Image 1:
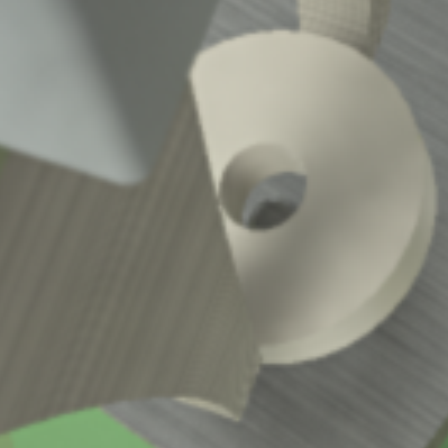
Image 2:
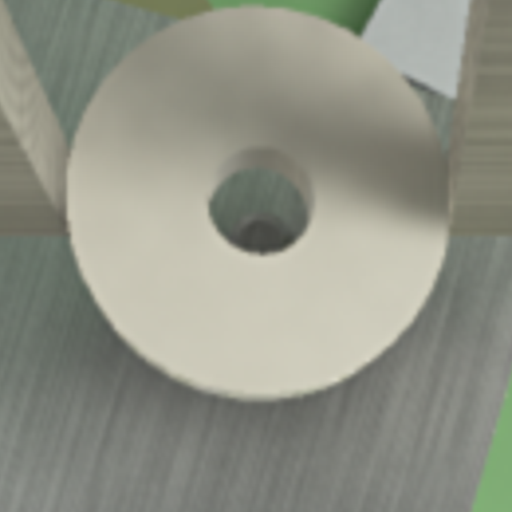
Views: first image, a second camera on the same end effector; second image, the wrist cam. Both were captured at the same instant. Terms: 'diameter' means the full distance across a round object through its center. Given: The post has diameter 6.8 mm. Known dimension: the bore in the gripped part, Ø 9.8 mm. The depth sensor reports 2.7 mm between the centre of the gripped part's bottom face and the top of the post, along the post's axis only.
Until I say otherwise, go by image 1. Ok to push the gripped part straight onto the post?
No. Swing the gripped part's tail end 8° right, pivoting on its leading end. Shift the gripped part 1.2 mm left. Then guide it straight on.
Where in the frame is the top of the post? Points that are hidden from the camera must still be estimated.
(274, 220)
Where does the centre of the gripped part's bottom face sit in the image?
(283, 213)
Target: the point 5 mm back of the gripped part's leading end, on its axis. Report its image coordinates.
(271, 197)
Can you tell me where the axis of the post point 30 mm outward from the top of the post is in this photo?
(221, 81)
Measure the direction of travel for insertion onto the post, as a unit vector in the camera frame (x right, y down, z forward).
[0.09, 0.19, 0.98]
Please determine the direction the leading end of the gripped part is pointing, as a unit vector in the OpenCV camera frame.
[0.22, 0.12, 0.97]
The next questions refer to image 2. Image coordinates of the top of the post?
(260, 242)
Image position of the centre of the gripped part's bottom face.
(257, 218)
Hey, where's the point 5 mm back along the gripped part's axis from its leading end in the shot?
(259, 208)
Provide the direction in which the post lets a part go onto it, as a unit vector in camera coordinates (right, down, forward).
[0.00, 0.06, 1.00]
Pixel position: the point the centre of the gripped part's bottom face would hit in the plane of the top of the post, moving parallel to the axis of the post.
(259, 227)
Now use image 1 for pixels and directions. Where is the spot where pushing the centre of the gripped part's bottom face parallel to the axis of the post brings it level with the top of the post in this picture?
(287, 223)
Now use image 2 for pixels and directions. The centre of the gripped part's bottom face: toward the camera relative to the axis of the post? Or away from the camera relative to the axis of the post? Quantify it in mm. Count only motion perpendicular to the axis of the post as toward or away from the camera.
away, 1.5 mm
